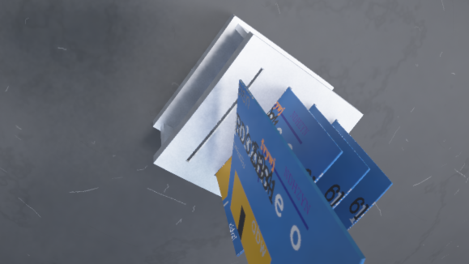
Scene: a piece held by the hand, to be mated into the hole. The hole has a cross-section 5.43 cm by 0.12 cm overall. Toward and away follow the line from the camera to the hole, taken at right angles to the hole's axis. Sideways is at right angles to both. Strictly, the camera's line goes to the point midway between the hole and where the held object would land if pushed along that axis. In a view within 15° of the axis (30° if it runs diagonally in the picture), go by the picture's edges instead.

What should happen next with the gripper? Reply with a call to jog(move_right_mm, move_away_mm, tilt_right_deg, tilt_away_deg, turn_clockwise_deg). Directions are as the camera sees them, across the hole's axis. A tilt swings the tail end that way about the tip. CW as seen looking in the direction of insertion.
jog(0.0, 0.0, -2, 1, 34)

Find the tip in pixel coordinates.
[234, 144]

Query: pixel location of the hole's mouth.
[224, 117]

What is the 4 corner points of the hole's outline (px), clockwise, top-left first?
[259, 70], [261, 72], [190, 160], [188, 158]

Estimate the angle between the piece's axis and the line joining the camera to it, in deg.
34

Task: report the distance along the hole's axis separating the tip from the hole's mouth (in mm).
21.4

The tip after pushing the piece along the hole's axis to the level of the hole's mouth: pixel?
[224, 118]

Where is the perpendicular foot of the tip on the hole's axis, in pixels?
[234, 144]
